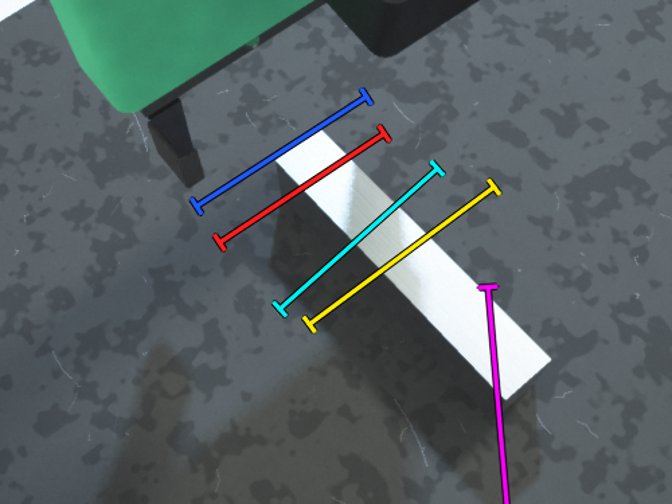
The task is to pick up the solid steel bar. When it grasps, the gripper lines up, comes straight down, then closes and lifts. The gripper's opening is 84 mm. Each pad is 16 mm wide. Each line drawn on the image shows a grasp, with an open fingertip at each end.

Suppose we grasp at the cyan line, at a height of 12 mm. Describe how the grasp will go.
It's held firmly, and lifts cleanly.
